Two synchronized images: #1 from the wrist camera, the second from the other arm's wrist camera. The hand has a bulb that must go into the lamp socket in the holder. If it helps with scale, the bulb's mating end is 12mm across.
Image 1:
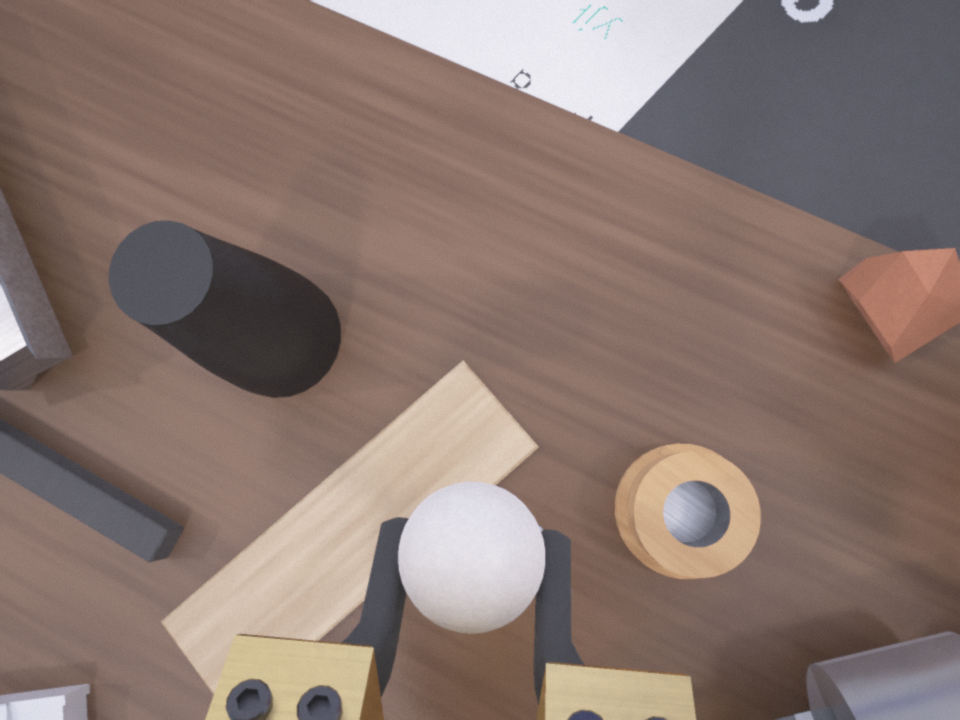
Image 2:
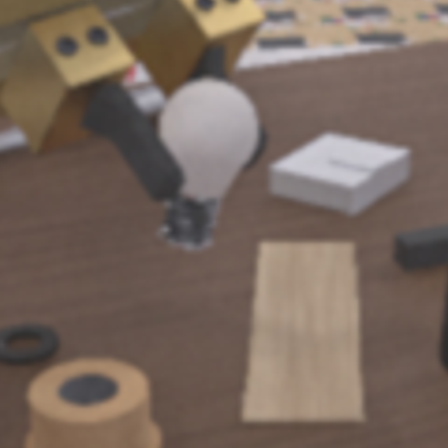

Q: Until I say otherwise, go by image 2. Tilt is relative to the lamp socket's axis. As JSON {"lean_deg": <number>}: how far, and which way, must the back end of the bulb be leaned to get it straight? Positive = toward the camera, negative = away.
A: {"lean_deg": 6}
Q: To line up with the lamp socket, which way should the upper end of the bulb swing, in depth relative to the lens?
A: Toward the lens
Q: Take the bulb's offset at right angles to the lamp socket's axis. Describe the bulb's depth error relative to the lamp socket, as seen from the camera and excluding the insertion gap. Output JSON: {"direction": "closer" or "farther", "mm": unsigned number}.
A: {"direction": "farther", "mm": 26.8}
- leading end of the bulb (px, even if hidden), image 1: [522, 554]
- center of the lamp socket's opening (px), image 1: [696, 513]
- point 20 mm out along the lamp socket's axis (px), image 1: [721, 520]
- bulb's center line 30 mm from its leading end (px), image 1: [459, 556]
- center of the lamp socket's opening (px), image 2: [88, 389]
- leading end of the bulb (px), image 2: [184, 240]
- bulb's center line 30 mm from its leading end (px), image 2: [213, 108]
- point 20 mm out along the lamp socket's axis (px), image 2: [80, 304]
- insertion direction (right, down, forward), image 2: [0.10, 0.92, 0.39]
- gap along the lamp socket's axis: 20.0 mm
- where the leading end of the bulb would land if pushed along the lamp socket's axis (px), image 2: [188, 321]
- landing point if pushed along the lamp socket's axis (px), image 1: [523, 543]
